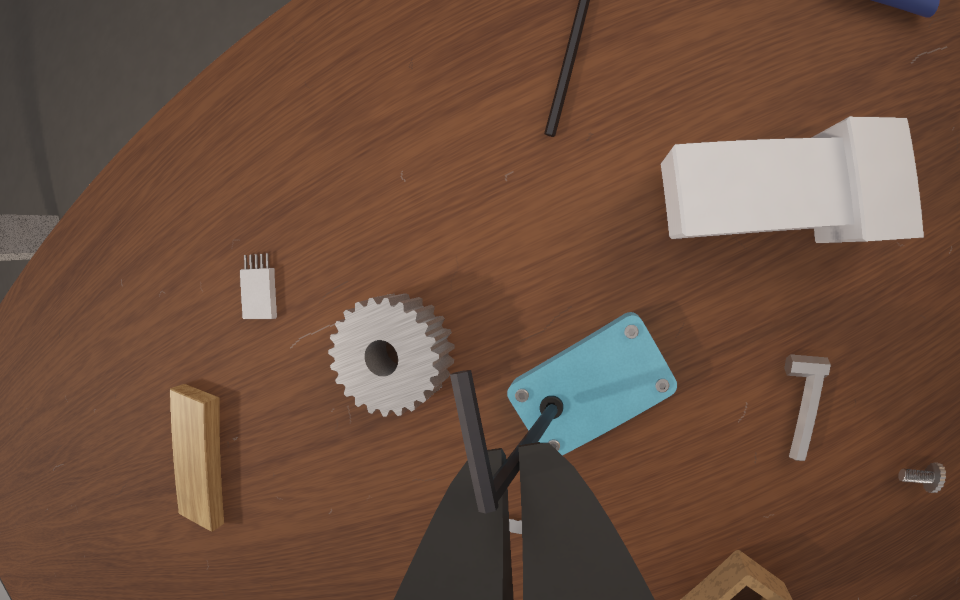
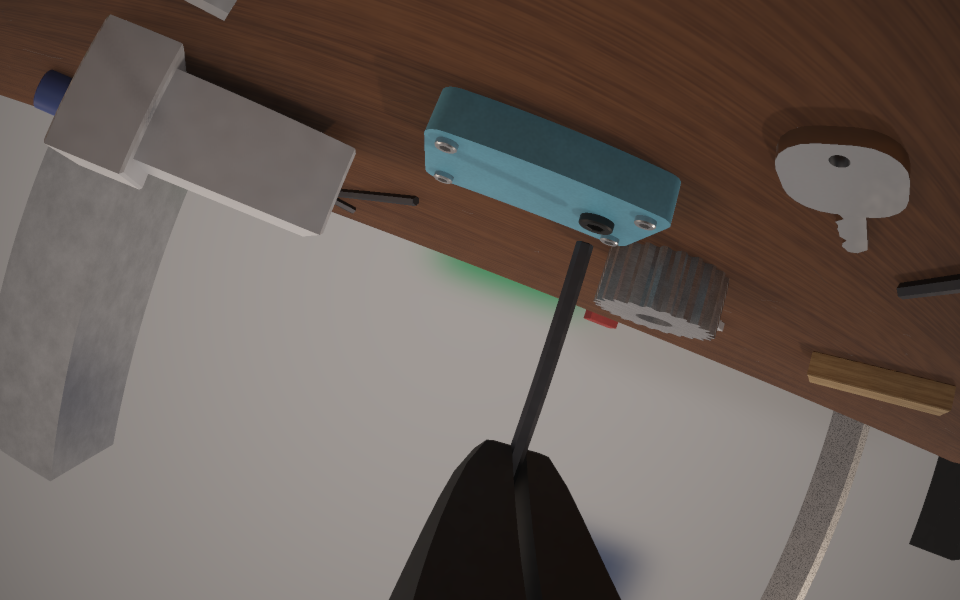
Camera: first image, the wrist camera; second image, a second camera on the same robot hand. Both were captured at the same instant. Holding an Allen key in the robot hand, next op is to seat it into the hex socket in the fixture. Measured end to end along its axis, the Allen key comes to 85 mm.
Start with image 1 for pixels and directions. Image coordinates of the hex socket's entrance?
(551, 408)

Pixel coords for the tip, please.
(552, 409)

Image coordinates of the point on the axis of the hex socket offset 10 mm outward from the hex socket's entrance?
(548, 416)

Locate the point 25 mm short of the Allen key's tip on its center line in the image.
(539, 428)

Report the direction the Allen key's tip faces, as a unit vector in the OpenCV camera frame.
[0.32, -0.02, 0.95]

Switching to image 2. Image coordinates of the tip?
(585, 243)

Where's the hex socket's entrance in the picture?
(595, 228)

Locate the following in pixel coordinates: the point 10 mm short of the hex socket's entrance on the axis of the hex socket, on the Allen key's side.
(583, 265)

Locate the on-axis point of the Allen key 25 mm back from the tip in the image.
(555, 338)

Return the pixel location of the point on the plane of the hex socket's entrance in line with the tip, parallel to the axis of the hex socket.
(590, 227)

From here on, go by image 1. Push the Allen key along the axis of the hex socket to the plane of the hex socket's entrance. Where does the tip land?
(553, 405)

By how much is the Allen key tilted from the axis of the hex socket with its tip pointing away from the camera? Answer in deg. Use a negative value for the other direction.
2.1

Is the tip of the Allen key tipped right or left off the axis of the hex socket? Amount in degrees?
5.5° right

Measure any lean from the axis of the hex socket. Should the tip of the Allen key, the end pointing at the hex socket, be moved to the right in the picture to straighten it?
No

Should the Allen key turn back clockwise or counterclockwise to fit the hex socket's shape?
counterclockwise

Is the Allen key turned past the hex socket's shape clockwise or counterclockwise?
clockwise

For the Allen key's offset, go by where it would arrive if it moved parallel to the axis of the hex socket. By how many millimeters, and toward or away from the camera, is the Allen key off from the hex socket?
1 mm toward the camera.

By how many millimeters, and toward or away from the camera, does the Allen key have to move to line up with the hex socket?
1 mm away from the camera.
